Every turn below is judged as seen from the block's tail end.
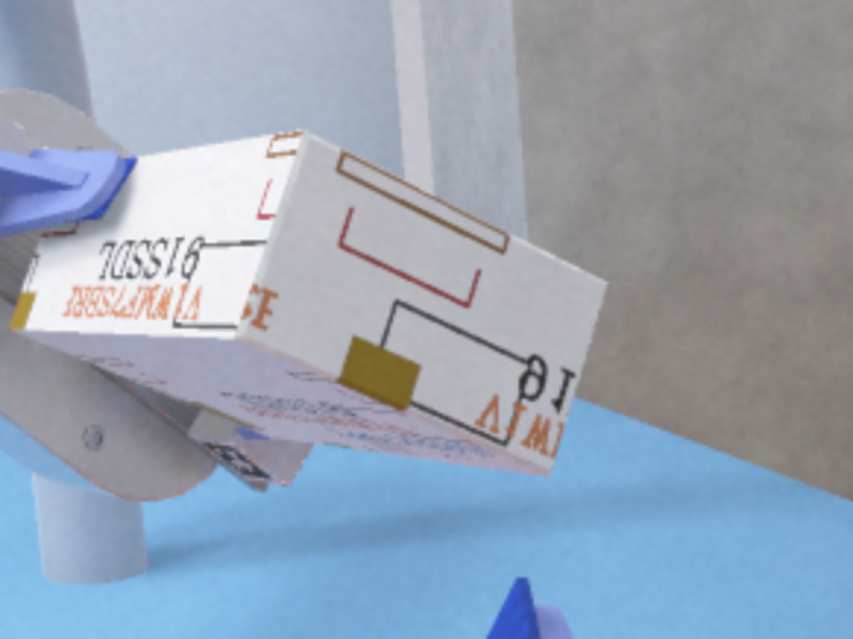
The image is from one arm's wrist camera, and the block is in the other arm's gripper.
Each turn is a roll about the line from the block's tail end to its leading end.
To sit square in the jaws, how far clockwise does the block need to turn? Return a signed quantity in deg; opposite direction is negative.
-14.0
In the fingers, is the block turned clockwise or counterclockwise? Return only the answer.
clockwise
